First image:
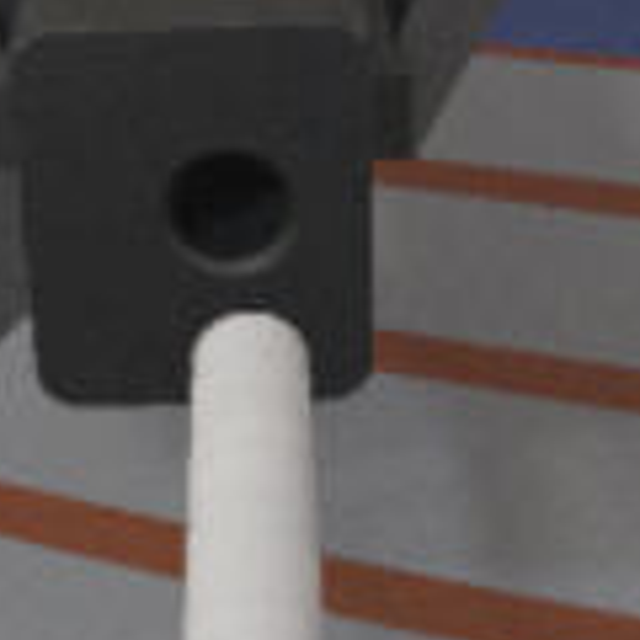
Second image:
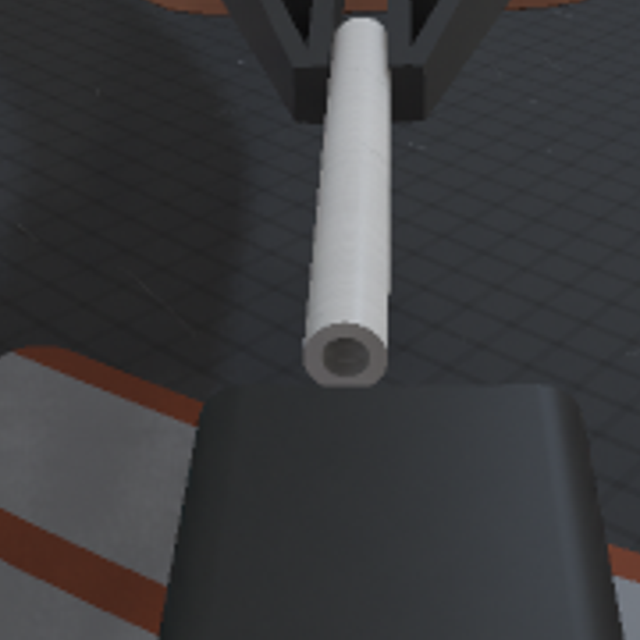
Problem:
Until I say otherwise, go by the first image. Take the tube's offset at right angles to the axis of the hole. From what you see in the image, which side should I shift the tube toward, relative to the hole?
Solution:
The left

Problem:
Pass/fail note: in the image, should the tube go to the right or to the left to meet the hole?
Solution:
To the left

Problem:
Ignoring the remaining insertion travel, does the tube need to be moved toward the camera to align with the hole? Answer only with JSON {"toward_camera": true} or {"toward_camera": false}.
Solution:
{"toward_camera": false}

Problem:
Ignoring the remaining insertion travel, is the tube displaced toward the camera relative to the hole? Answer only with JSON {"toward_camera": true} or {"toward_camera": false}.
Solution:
{"toward_camera": true}

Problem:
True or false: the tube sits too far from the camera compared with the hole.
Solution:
False
